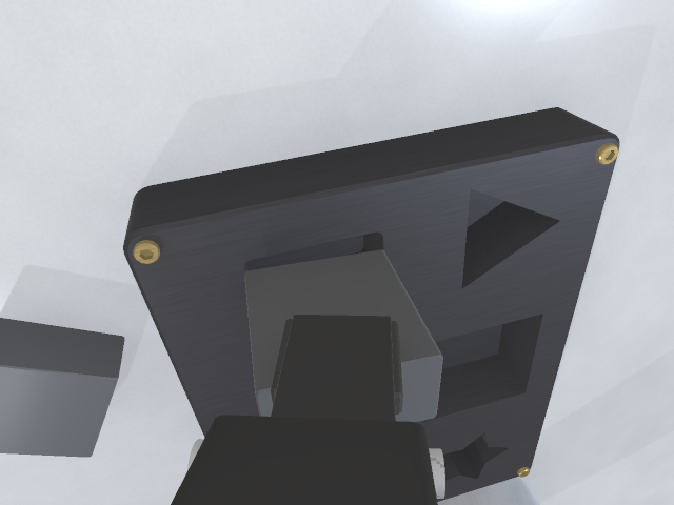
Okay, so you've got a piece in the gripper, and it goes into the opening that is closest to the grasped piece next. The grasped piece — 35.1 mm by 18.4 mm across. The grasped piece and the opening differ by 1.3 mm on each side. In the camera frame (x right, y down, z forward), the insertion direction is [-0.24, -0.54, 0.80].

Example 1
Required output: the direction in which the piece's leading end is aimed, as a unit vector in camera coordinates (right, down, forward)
[-0.21, -0.53, 0.83]
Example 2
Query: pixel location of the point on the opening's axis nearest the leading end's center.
(324, 294)
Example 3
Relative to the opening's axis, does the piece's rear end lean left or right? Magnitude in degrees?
2° left
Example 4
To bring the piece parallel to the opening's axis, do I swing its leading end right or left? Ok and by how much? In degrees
2° left
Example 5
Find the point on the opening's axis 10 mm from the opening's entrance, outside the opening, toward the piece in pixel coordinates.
(327, 300)
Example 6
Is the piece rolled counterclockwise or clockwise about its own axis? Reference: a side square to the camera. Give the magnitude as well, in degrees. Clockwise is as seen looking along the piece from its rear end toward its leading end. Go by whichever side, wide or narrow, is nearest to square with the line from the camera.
10° clockwise
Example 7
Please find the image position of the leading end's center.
(318, 288)
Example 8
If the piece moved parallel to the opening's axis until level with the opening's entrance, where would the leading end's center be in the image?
(312, 271)
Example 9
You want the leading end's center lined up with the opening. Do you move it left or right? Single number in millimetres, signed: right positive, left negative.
1.2
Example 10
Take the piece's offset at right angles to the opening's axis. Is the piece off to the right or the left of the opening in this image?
The left
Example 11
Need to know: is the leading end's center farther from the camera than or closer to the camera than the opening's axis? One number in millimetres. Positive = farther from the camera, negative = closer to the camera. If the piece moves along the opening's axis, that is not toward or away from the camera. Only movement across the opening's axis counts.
-2.6
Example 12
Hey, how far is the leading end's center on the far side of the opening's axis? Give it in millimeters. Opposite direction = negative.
-2.6
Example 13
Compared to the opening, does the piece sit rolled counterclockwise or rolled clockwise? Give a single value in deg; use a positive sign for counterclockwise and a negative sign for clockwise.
-3
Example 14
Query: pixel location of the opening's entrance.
(318, 277)
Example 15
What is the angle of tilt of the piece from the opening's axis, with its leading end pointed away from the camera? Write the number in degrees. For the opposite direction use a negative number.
2
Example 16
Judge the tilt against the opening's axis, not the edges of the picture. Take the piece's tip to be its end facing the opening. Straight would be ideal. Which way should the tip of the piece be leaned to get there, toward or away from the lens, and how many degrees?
Toward the lens, 2°
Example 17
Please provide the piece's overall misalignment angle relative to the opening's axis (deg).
3
